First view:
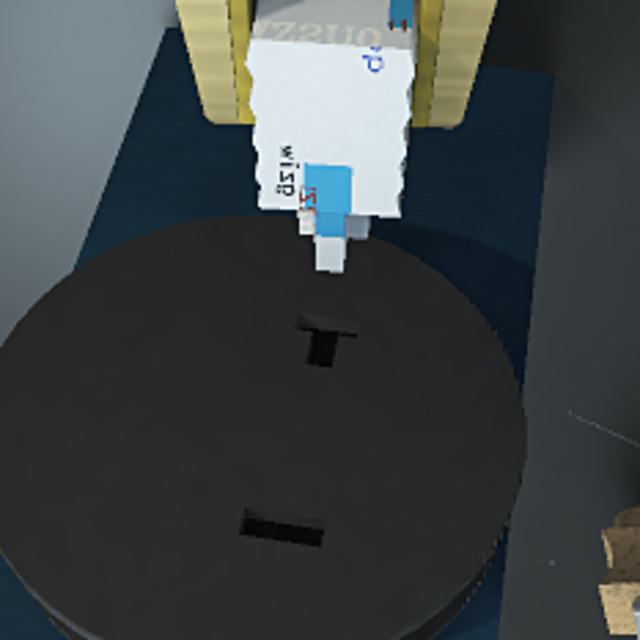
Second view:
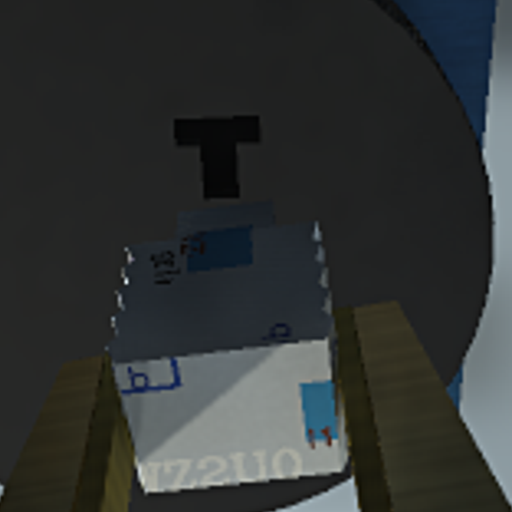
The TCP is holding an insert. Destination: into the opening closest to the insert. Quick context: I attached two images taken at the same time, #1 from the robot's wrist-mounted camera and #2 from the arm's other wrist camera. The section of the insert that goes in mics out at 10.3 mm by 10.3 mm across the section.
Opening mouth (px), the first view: (323, 341)
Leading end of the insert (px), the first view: (332, 246)
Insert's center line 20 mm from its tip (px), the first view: (334, 110)
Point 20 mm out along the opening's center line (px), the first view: (323, 242)
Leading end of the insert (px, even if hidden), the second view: (232, 246)
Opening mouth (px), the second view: (219, 158)
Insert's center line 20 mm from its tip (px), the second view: (232, 344)
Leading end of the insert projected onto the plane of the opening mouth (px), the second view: (232, 171)
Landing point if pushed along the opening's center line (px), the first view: (331, 350)
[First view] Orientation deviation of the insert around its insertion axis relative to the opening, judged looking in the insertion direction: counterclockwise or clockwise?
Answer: counterclockwise
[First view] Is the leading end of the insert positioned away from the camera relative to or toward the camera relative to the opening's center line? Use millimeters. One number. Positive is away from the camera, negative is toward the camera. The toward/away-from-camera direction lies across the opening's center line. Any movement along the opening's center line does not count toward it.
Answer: -2
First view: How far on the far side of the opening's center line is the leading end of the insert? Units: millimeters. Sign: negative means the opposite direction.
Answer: -2
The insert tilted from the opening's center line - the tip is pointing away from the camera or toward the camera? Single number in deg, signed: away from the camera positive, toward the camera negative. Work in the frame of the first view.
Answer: 0
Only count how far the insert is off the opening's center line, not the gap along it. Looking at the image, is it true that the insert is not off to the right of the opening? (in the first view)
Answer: No
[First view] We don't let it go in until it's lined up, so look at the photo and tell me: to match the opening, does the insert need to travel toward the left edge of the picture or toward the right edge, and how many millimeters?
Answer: Toward the left edge, 1 mm
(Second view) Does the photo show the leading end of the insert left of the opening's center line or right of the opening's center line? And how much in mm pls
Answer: 2 mm right
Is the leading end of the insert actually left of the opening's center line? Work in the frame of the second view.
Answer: No
